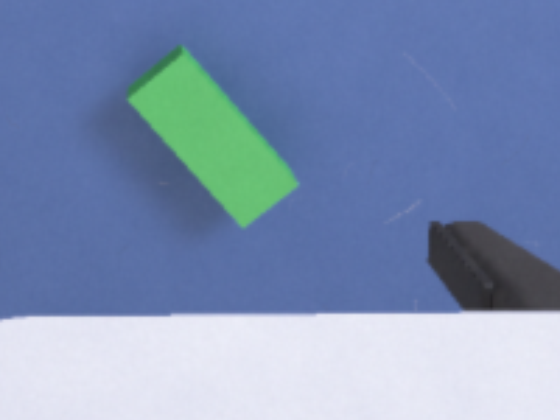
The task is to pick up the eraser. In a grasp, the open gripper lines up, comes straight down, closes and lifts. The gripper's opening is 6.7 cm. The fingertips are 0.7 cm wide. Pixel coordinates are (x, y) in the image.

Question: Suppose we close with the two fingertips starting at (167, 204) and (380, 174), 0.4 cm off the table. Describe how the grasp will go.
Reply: A finger catches its edge, and pushes it aside.
